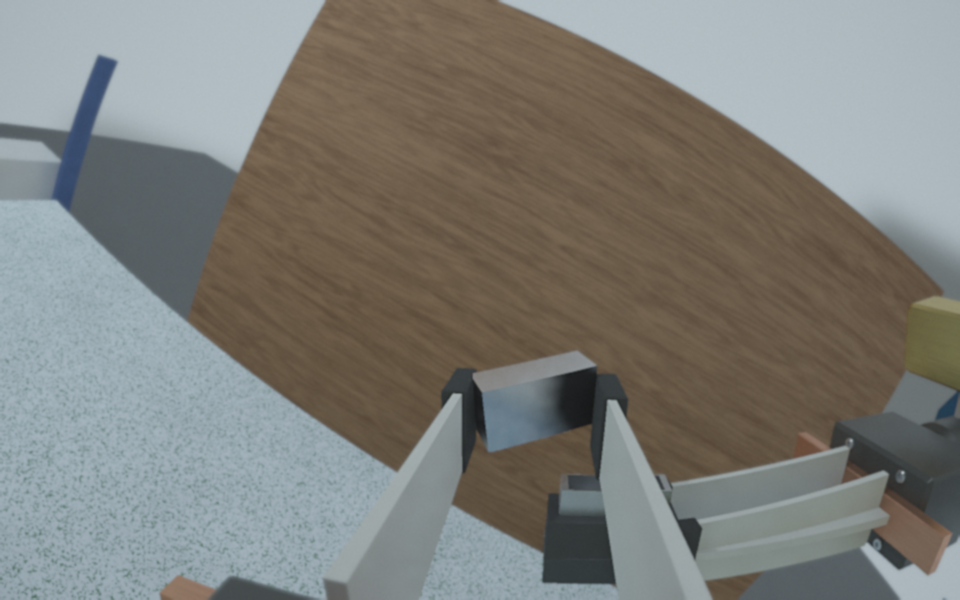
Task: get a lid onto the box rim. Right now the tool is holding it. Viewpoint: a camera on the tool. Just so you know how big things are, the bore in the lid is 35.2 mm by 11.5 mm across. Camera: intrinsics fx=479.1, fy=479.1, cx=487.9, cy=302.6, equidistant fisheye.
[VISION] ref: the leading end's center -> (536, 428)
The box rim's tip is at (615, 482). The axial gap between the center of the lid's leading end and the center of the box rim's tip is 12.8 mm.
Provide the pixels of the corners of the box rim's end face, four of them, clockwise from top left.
(561, 473), (664, 474), (672, 490), (561, 490)
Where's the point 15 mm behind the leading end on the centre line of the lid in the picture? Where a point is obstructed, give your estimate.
(534, 388)
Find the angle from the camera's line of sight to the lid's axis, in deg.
58
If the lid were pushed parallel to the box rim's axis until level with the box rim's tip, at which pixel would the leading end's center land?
(534, 462)
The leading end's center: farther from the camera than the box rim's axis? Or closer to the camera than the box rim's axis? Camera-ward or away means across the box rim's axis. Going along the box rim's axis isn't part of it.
farther
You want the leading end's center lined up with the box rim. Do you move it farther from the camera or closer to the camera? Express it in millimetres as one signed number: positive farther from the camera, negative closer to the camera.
-10.4
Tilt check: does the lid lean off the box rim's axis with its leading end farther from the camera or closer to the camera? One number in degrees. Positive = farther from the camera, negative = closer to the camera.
10
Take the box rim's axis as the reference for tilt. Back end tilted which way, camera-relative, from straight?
Toward the camera.
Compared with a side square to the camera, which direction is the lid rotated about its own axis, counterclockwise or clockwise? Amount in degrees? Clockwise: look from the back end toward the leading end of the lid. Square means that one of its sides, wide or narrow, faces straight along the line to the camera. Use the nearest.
20° counterclockwise
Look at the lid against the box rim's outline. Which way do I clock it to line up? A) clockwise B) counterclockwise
A
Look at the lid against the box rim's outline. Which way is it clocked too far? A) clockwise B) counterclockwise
B
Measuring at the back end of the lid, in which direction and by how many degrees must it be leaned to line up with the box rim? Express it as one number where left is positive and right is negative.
-4°
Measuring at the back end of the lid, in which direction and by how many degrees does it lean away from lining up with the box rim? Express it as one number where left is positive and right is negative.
+4°
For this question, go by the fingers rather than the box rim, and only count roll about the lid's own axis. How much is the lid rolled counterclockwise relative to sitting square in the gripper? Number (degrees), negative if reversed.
24
